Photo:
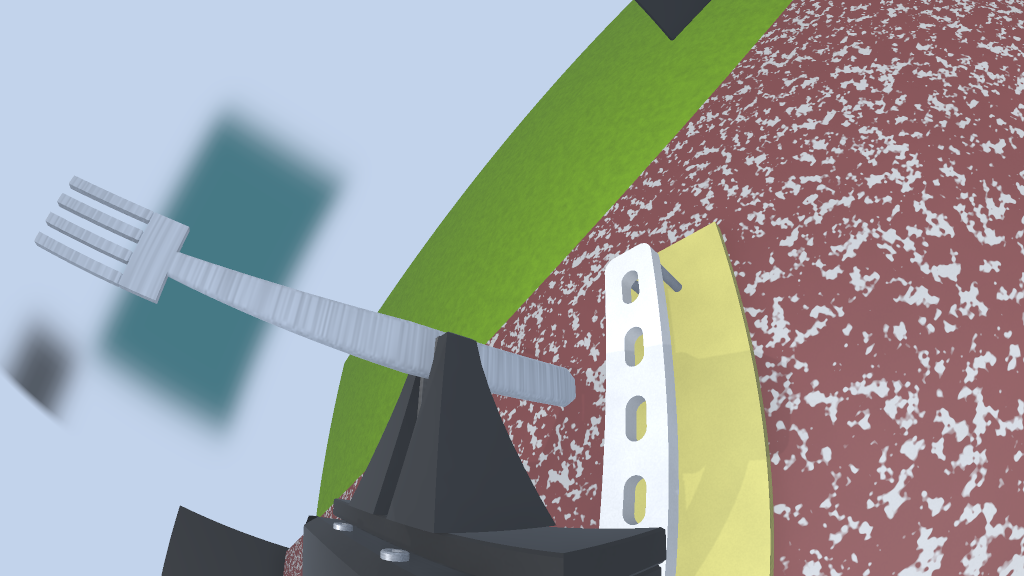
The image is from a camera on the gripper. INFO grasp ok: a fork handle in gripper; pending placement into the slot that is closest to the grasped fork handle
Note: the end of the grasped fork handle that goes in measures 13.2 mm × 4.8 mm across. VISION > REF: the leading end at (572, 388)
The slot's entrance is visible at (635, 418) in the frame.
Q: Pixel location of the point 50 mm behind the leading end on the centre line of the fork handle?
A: (438, 355)
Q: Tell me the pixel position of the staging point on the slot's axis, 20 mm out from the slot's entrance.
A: (602, 403)
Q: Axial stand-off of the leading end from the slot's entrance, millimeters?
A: 27 mm
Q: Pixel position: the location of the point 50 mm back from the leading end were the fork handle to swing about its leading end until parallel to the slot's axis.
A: (443, 326)
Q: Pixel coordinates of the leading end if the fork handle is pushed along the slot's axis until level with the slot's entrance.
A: (619, 410)
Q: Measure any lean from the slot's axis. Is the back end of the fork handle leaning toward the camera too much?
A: Yes
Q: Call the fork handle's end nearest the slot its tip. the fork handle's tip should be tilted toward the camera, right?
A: yes
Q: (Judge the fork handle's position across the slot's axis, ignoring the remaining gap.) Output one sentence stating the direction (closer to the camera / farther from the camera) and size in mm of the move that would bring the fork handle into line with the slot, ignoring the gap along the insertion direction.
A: Move it 9 mm closer to the camera.
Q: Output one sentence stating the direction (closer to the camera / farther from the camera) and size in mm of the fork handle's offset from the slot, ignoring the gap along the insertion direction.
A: The fork handle is 9 mm farther from the camera.
